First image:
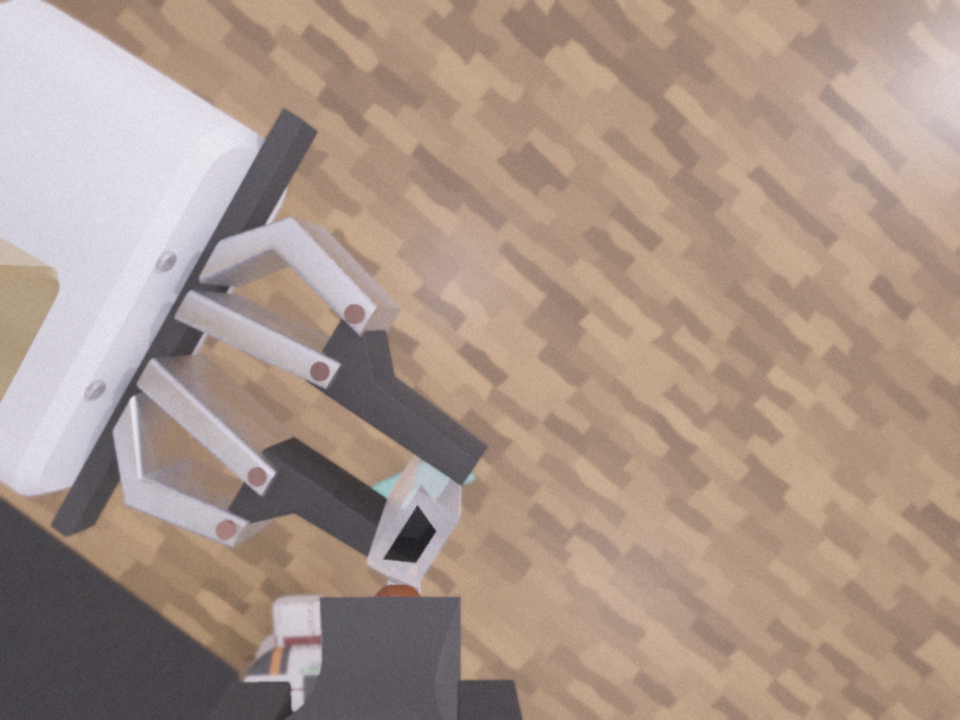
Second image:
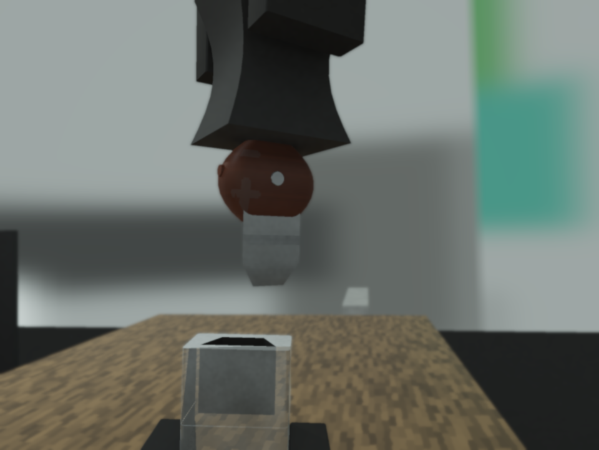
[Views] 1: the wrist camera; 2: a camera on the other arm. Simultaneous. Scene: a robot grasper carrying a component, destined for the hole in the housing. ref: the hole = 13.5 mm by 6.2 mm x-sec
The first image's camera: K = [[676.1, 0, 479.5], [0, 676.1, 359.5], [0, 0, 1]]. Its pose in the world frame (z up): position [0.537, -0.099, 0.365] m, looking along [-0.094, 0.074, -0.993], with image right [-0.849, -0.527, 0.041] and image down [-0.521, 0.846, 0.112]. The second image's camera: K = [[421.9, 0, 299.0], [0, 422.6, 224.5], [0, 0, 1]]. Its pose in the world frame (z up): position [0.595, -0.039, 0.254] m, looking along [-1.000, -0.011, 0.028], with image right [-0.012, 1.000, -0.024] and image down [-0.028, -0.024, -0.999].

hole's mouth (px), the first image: (413, 539)
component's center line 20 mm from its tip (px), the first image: (396, 648)
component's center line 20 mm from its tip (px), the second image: (267, 179)
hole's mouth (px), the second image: (240, 341)
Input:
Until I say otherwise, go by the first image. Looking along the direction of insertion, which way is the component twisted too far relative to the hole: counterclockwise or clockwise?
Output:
counterclockwise
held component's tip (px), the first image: (408, 586)
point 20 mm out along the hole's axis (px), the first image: (403, 588)
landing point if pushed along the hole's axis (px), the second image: (263, 338)
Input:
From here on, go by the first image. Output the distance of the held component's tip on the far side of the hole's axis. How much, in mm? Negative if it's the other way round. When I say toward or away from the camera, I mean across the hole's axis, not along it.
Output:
4.6
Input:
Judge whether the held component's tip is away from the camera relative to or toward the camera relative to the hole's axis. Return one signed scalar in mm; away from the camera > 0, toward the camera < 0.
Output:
4.6
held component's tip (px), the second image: (265, 285)
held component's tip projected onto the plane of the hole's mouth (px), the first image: (413, 562)
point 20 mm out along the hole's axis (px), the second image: (243, 232)
